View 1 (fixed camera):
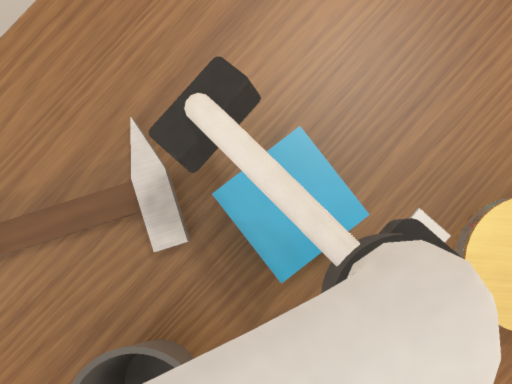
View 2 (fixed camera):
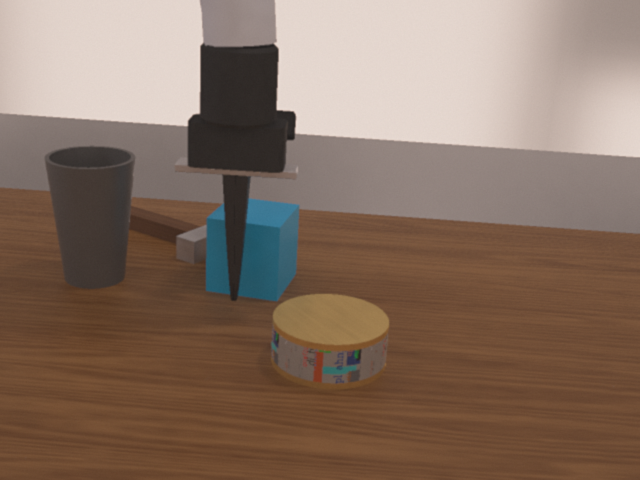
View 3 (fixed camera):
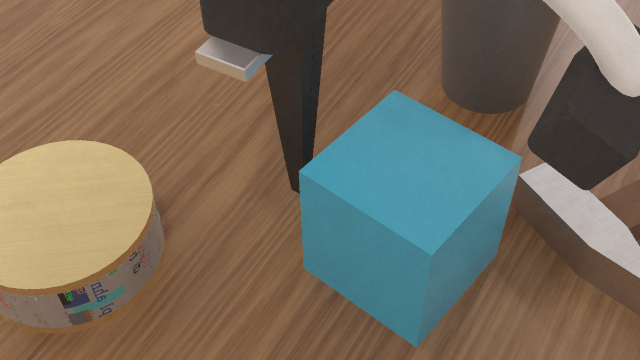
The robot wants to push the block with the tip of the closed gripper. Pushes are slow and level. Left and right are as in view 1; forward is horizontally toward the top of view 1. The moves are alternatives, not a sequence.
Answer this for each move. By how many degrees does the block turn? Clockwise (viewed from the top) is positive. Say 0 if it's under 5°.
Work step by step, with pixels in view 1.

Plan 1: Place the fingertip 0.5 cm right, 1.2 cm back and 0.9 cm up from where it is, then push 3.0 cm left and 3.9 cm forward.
Center of mass: (288, 206)
Path: (357, 298) to (310, 236)
The line of the push goes through the center of mass.
That leaves almost no lever to turn it.
Answer: 0

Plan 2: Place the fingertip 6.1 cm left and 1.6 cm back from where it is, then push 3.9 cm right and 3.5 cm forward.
Center of mass: (288, 206)
Path: (252, 304) to (312, 249)
Looking along the push, its line passes 3.1 cm right of the center of mass.
Pushing on the right turns it counterclockwise.
Answer: -30

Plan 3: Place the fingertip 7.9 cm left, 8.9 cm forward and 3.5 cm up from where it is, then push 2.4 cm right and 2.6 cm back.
Center of mass: (288, 206)
Path: (222, 134) to (263, 177)
The line of the push goes through the center of mass.
That leaves almost no lever to turn it.
Answer: 0
